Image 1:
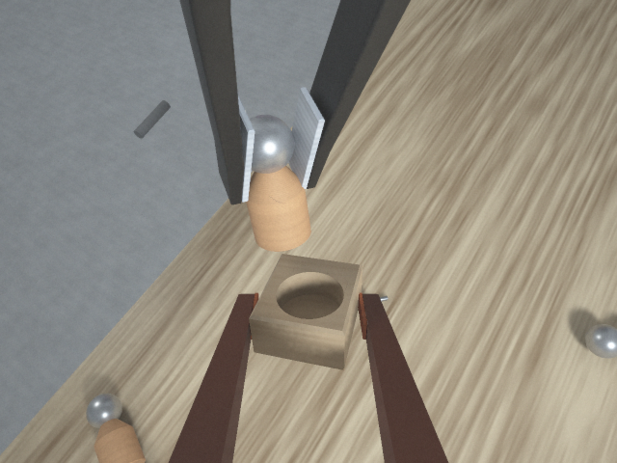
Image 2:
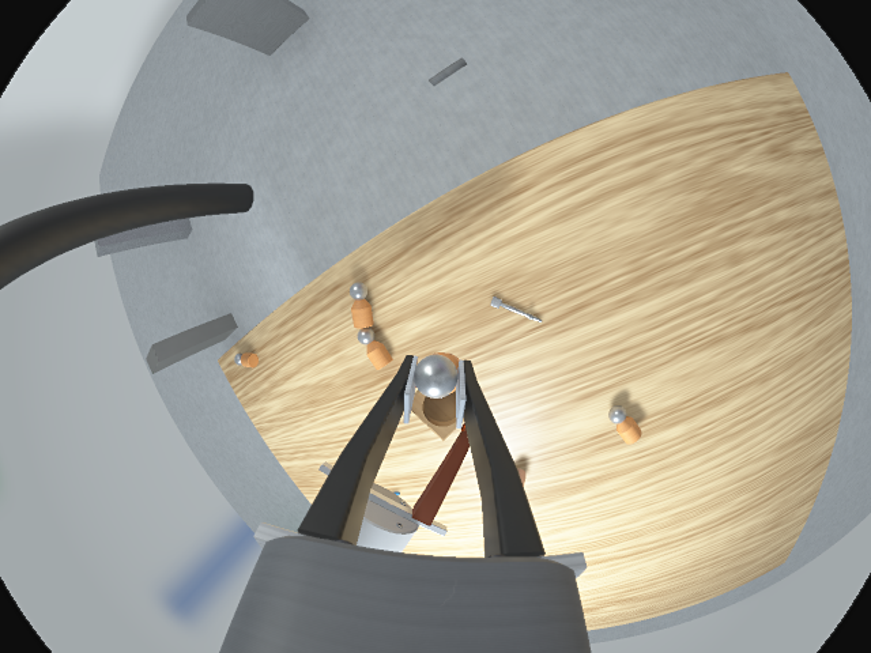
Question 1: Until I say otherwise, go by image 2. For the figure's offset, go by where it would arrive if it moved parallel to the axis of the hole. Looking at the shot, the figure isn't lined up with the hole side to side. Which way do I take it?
Left

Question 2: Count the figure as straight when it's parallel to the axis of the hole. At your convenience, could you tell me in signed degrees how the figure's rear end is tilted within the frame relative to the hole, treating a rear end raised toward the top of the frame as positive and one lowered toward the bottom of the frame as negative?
+3°

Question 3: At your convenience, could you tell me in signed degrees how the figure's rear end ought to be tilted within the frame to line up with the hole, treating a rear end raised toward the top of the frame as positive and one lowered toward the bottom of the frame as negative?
-3°

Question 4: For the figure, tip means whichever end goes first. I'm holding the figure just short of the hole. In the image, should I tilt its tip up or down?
Up

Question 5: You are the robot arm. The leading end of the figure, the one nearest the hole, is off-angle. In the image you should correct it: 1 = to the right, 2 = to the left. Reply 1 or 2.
2

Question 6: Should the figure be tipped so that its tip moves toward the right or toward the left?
Its tip should move toward the left.

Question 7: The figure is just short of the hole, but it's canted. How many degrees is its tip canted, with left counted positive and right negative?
-5°

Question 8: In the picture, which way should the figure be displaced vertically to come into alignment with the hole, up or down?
Down
